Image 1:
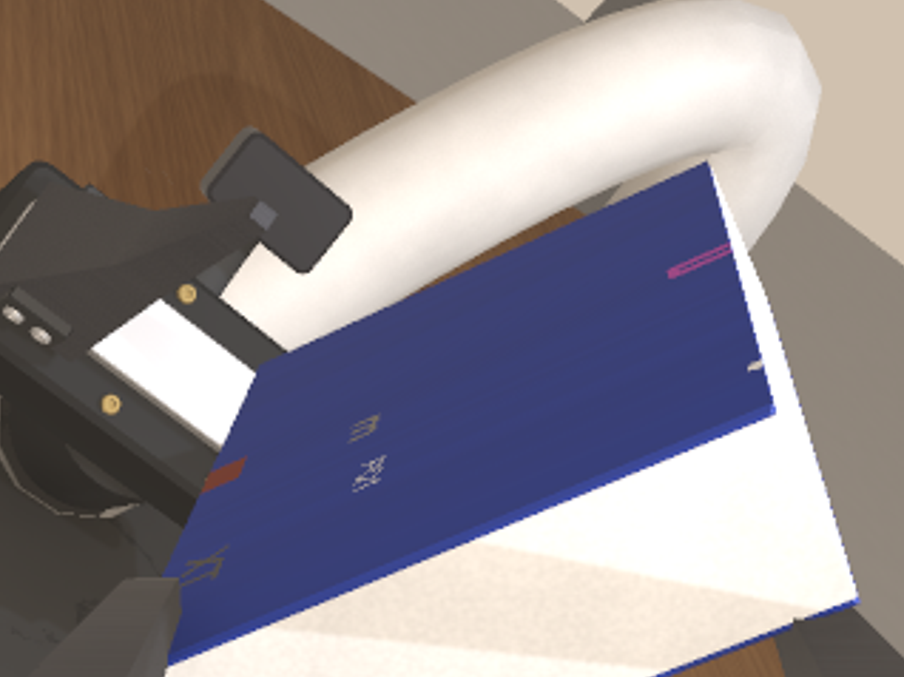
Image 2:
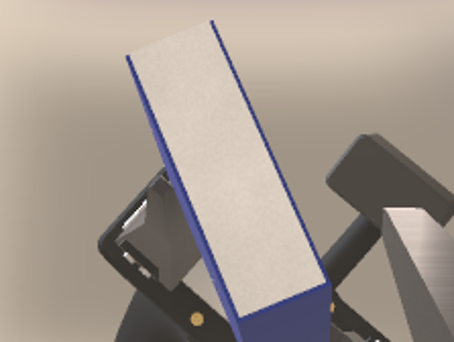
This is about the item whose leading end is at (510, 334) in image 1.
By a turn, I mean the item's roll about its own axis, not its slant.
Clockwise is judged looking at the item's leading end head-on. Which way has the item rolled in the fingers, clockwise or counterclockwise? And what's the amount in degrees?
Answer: clockwise, 26°
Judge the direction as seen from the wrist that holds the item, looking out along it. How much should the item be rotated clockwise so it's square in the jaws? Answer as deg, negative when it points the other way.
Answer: 26
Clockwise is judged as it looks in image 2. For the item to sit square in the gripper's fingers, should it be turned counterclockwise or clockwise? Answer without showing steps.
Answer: counterclockwise
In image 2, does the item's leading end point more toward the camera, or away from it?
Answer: toward
